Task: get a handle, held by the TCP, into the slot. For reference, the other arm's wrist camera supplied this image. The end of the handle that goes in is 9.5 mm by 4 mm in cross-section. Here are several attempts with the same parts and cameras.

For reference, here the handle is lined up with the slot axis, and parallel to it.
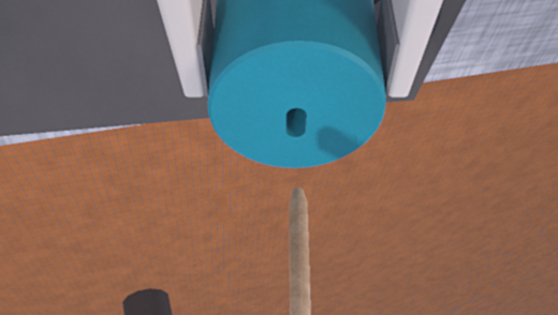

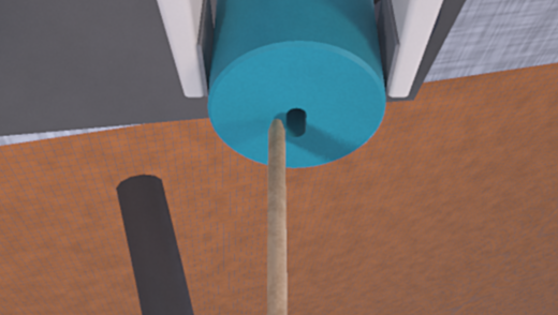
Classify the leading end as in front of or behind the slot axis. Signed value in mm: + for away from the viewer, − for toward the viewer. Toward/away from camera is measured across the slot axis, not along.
0
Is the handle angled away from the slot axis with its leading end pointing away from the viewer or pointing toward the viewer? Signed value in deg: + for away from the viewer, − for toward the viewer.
0.1
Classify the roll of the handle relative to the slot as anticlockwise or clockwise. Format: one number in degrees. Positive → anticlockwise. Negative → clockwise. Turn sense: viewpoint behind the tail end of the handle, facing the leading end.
0.0
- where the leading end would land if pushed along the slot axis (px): [276, 122]

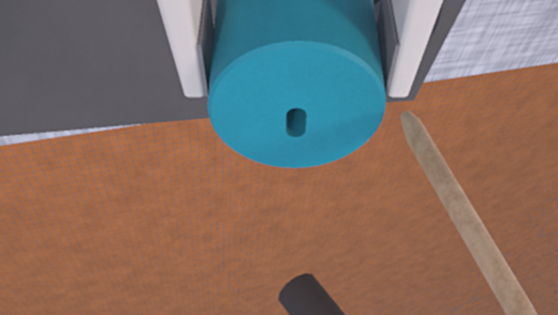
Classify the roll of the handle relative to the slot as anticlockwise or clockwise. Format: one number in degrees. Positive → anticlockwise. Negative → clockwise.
19.5
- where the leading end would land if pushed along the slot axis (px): [405, 116]

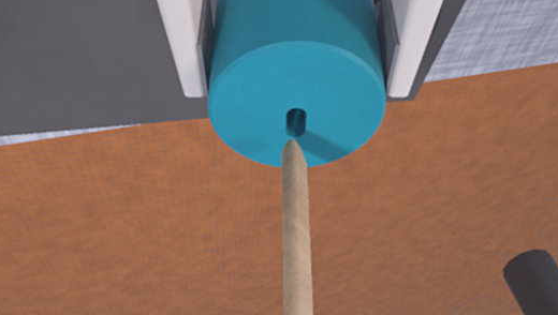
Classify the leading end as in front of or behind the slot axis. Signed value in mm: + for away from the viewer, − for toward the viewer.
4
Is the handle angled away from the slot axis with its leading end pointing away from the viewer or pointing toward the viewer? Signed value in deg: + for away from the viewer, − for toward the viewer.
0.6
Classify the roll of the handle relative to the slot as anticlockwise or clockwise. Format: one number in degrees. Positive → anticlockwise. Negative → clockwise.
25.3
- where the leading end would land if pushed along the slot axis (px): [293, 134]

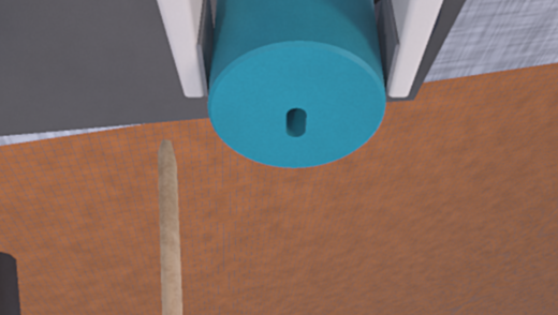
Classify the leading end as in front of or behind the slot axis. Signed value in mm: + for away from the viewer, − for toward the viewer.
7
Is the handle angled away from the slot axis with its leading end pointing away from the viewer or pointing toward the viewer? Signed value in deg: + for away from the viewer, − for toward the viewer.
-11.9
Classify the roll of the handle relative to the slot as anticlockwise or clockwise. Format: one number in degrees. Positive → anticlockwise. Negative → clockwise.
-4.1
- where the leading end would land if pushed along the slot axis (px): [168, 132]

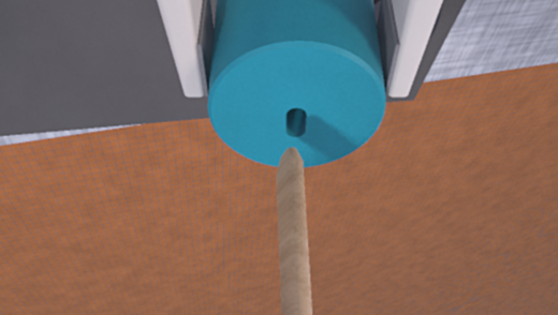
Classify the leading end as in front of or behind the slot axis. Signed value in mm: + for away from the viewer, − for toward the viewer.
-2
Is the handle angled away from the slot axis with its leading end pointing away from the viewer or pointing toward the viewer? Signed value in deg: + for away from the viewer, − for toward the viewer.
-5.4
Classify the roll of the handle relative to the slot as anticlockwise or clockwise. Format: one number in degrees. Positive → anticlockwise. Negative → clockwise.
-22.3
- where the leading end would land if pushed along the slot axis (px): [288, 116]

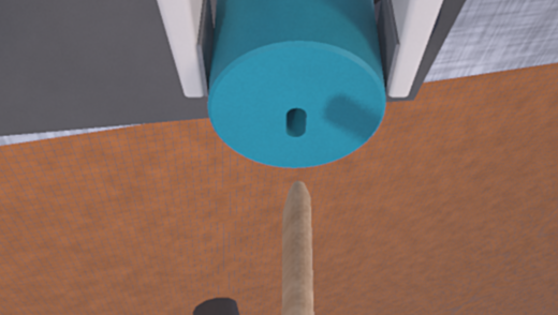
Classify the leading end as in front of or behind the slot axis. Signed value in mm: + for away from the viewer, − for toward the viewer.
-12
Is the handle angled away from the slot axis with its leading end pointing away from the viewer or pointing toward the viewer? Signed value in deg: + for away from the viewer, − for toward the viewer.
0.3
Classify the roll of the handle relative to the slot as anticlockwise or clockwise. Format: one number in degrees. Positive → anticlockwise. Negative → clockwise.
-14.9
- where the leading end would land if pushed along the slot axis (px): [294, 85]

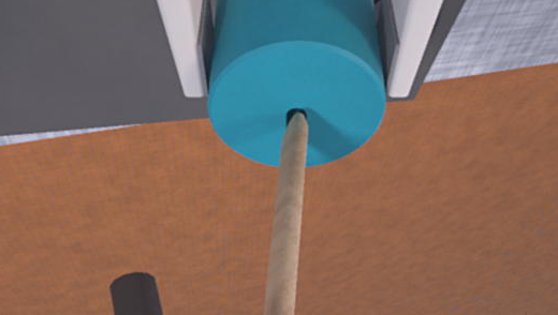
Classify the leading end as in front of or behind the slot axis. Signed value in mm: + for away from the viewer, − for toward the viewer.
-2
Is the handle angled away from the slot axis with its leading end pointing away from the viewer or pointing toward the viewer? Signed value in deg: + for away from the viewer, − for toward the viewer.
-0.1
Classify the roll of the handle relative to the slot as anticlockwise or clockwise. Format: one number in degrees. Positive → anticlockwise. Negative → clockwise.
-22.8
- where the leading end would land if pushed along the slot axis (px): [295, 116]
